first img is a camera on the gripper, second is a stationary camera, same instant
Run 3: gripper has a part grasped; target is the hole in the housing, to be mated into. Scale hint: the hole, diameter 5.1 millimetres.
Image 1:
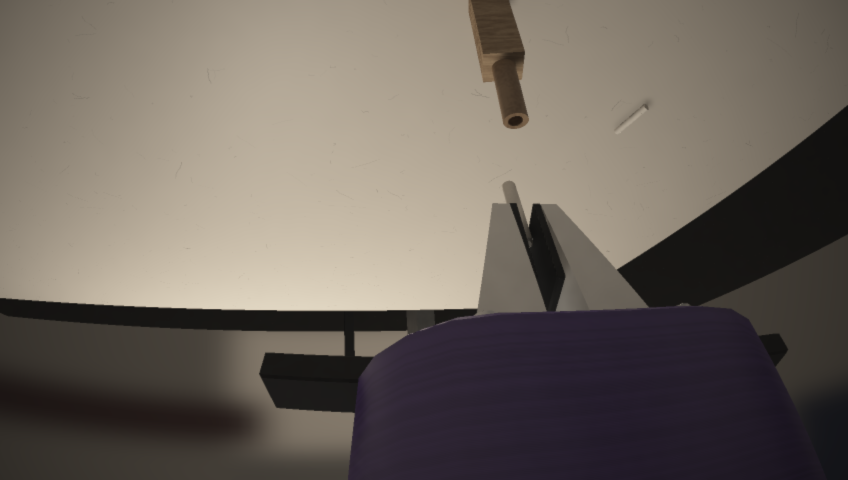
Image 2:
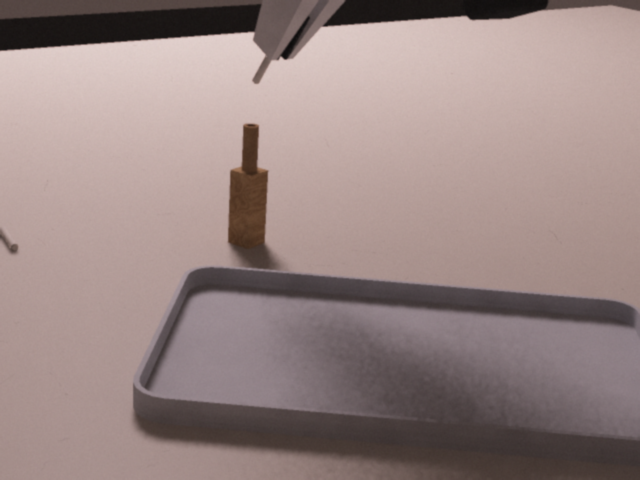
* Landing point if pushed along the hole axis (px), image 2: x=253, y=122
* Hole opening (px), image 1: x=516, y=121
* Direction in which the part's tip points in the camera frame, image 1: [0.00, -0.63, 0.77]
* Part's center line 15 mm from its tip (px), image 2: x=266, y=61
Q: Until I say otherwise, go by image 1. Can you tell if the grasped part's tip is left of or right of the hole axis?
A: Left
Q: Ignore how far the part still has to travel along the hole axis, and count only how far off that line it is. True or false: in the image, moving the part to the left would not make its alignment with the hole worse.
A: False
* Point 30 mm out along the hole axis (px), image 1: x=532, y=199
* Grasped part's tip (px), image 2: x=255, y=82
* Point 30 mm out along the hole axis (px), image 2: x=253, y=72
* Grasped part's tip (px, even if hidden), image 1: x=508, y=185
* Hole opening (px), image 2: x=251, y=125
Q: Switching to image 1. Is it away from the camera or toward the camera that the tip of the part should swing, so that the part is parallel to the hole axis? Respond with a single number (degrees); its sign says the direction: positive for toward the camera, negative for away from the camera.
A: +29
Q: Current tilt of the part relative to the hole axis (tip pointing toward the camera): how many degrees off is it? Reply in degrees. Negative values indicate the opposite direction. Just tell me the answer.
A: -29
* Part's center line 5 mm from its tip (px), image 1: x=510, y=194
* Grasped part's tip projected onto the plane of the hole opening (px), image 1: x=498, y=128
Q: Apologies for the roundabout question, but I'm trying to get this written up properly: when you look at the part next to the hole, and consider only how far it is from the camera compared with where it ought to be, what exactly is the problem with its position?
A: It's too far from the camera
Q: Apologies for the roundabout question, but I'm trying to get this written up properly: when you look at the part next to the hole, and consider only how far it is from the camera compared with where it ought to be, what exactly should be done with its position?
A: Move it closer to the camera
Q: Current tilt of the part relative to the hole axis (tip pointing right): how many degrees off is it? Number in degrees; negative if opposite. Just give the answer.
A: -5
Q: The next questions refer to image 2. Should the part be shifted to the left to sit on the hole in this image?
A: Yes
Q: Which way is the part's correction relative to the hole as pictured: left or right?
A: Left
